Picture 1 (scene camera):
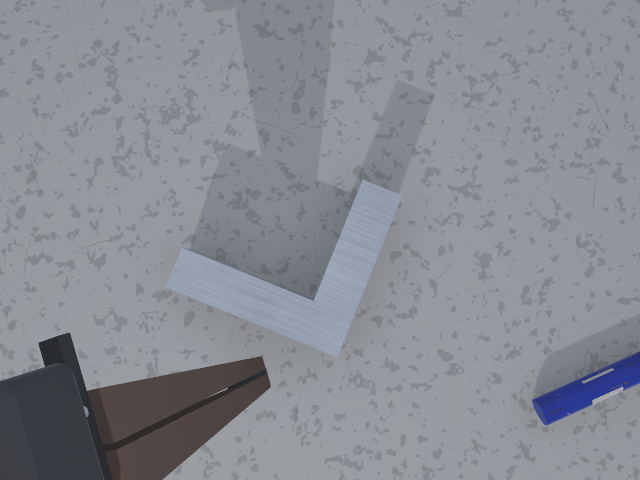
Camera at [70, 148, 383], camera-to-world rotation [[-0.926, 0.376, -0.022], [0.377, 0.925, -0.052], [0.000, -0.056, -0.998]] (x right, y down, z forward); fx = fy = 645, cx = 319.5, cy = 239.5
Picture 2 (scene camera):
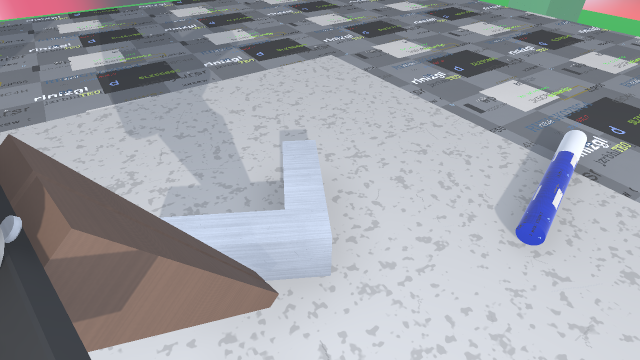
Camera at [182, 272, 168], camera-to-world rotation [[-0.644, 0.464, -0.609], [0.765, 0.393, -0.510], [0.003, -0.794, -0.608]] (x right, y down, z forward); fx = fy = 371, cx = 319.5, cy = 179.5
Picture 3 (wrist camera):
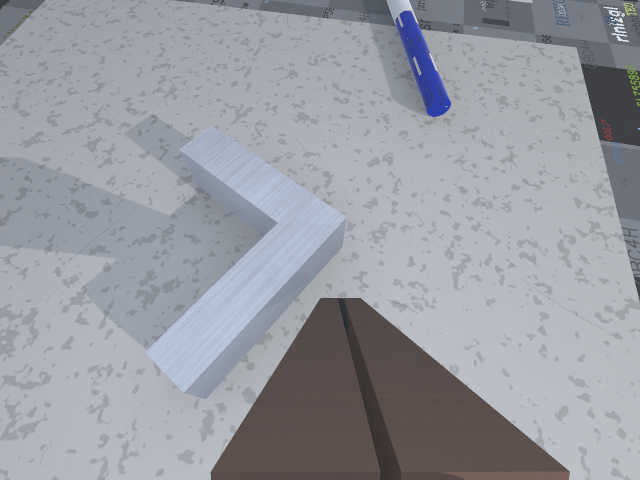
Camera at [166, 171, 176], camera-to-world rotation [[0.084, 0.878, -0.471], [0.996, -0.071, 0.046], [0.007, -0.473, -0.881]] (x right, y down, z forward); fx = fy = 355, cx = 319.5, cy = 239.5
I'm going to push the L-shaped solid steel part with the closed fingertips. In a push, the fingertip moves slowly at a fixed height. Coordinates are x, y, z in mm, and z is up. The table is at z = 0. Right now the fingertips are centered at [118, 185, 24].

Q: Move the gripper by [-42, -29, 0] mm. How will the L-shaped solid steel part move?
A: It slides, and turns counterclockwise by about 10° (seen from above).
